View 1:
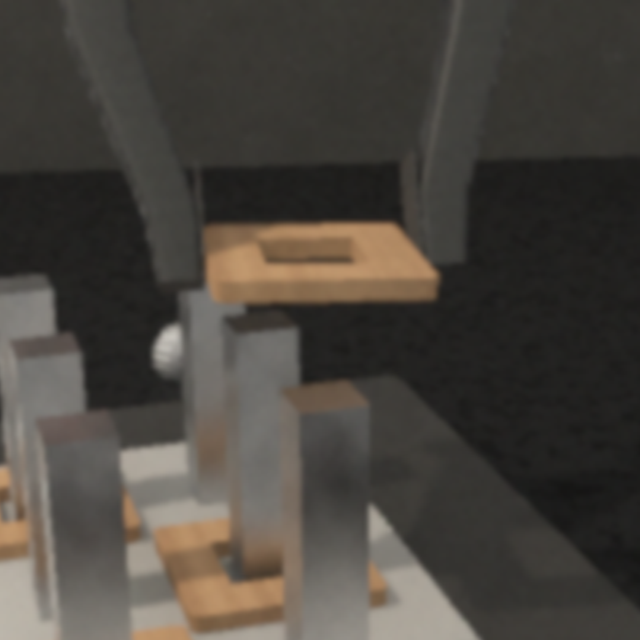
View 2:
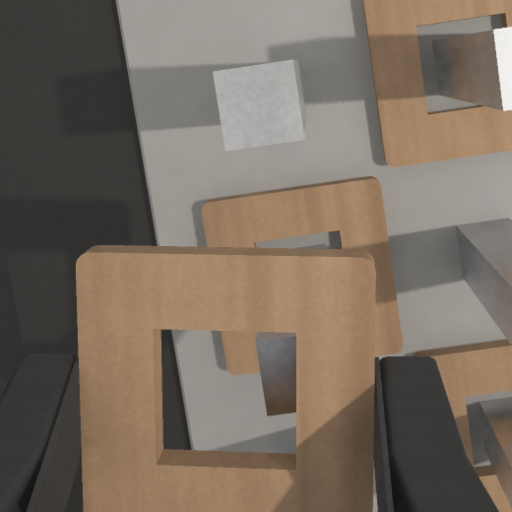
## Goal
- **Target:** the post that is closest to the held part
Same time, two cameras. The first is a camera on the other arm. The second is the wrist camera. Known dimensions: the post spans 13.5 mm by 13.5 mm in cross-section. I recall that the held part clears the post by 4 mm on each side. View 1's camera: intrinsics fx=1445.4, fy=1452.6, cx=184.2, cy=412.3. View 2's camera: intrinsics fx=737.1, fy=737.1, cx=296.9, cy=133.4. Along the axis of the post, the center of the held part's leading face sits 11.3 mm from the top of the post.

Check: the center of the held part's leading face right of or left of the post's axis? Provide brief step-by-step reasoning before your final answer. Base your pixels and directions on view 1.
Leading end at [310, 271], post at [259, 321]
Gap along the axis ≈ 11.3 mm
Pushed straight on, it lands at [310, 322]
Its miss has a component of 51.8 px right
Scale that way ≈ 4.66 px/mm
Offset = 51.8 / 4.66 = 11.1 mm
So: right

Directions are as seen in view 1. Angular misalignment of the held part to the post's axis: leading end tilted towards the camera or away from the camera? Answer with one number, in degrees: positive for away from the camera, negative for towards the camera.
-1

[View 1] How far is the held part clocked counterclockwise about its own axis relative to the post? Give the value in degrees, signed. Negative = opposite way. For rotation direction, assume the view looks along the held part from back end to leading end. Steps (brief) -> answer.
Across its leading end, its midline runs from [204, 273] to [414, 269]
Matched to the post, that would run from [207, 277] to [410, 265]
So it's rolled about 9° clockwise
So: -9

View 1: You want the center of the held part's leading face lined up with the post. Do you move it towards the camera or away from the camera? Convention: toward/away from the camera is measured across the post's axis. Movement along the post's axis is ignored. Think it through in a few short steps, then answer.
View 1: leading end at [310, 271], post at [259, 321]
View 2: leading end at [229, 386], post at [300, 373]
Let g be the gap along the axis, d the offset away from view 1's camera, and s the offset to the right in view 1
s ≈ 11.1 mm
In view 1 it looks 10.2 mm out along the axis: 0.95 g + 0.31 d - 0.01 s = 10.2
In view 2 it looks 2.2 mm out along the axis: 0.4 g + 0.91 d - 0.09 s = 2.2
Solving: g = 11.3 mm, d = -1.5 mm
So: away

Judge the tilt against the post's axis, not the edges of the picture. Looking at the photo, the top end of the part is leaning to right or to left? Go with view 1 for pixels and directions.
right

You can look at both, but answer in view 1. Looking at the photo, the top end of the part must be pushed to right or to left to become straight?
left
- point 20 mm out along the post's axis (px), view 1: [256, 231]
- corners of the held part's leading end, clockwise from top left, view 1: [197, 246], [393, 243], [438, 300], [213, 304]
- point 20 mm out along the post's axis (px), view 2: [298, 431]
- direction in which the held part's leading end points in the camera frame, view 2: [0.06, -0.11, 0.99]
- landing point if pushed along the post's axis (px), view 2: [236, 357]

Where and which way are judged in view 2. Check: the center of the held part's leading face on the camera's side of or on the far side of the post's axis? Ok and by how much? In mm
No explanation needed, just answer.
camera's side, 1.4 mm

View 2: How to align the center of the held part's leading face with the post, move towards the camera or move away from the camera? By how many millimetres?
away, 1.4 mm
